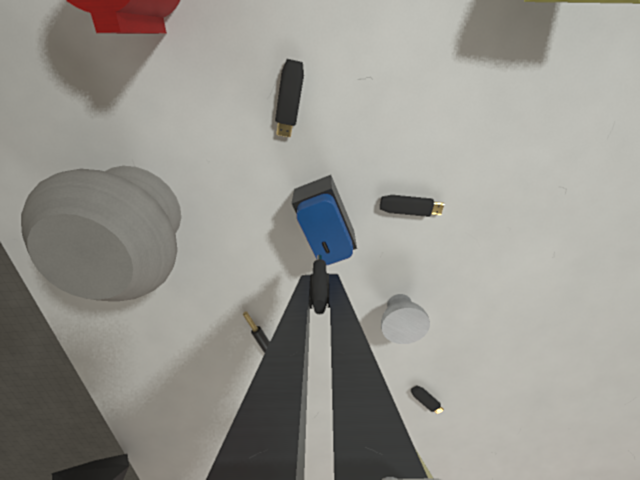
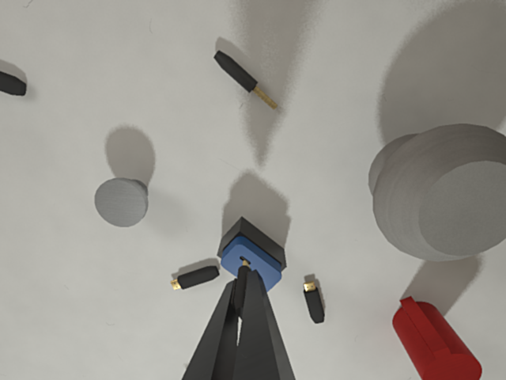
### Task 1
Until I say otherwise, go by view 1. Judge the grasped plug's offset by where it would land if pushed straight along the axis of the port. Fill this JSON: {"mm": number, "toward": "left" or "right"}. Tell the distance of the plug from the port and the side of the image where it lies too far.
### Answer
{"mm": 3, "toward": "left"}
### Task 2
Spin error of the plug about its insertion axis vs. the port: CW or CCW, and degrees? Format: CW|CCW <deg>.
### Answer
CW 19
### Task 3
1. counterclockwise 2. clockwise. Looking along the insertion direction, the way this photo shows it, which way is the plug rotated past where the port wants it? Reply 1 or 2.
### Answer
2
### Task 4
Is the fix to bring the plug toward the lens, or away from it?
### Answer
Toward the lens, 2 mm.
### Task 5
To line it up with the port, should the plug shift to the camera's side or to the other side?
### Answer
the camera's side
